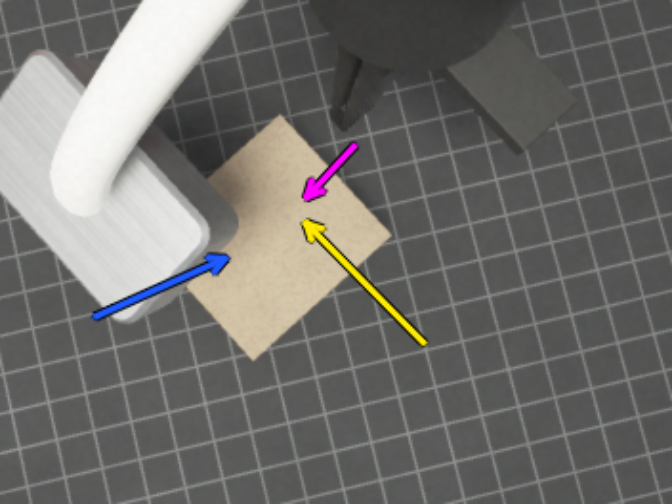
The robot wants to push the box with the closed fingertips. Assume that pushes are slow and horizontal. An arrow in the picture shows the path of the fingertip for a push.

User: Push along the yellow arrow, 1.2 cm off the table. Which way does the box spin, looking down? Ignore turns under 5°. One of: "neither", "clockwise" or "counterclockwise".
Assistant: counterclockwise
